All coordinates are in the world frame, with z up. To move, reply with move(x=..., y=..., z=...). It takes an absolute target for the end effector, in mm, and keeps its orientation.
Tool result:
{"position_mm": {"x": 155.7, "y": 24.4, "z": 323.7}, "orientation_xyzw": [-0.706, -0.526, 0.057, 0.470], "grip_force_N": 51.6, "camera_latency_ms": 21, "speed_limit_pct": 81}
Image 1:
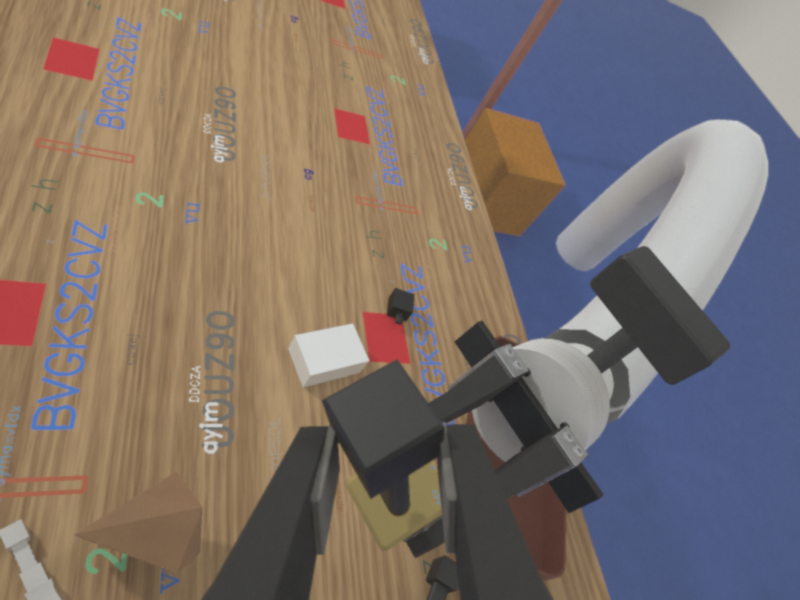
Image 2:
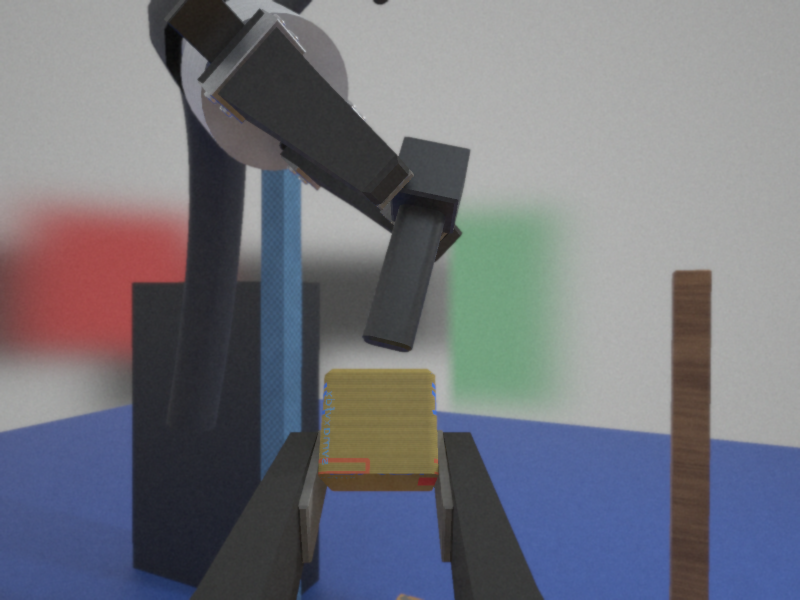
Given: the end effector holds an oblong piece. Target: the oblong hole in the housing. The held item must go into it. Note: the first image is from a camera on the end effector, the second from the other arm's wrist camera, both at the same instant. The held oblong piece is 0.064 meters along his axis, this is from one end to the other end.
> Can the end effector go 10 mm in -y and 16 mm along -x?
move(x=139.7, y=14.4, z=323.7)
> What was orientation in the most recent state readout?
[-0.706, -0.526, 0.057, 0.470]
